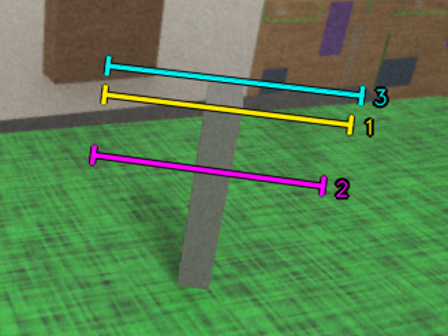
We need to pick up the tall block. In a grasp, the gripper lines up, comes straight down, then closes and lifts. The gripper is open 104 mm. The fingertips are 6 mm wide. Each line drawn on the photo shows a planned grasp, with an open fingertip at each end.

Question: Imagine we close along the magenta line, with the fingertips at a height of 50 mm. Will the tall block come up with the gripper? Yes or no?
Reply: Yes
